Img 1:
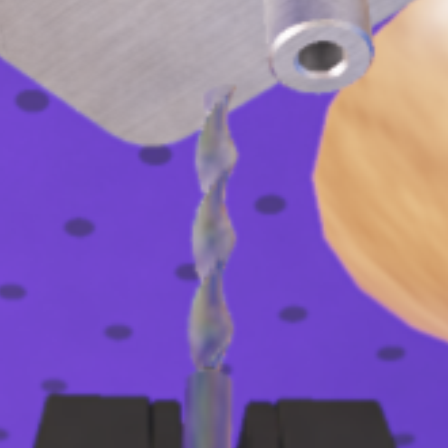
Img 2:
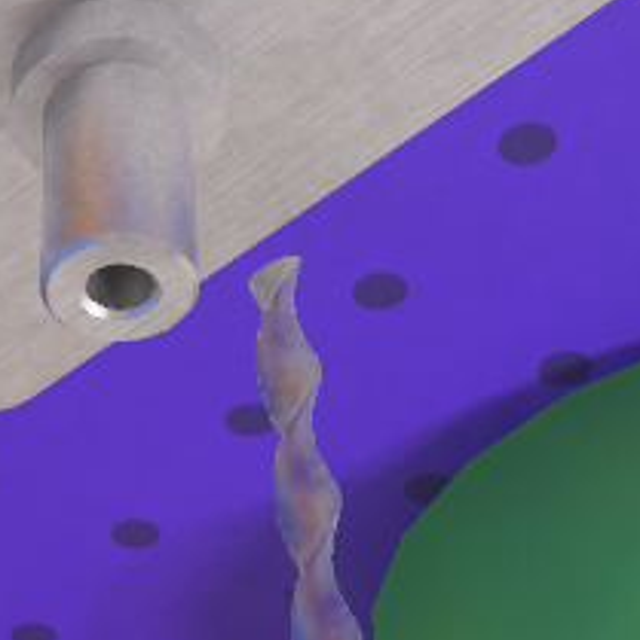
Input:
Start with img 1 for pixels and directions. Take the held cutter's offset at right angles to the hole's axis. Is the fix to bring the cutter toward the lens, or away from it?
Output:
Toward the lens, 1.6 mm.
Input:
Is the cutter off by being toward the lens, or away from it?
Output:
Away from the lens, 1.6 mm.
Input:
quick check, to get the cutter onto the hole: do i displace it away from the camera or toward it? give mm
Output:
toward the camera, 1.6 mm
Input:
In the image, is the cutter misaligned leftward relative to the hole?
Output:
Yes
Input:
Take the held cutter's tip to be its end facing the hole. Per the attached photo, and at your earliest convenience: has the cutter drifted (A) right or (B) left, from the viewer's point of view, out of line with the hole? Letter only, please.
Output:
B
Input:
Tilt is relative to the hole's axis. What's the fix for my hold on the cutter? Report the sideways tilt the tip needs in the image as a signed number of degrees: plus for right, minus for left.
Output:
-3.2°
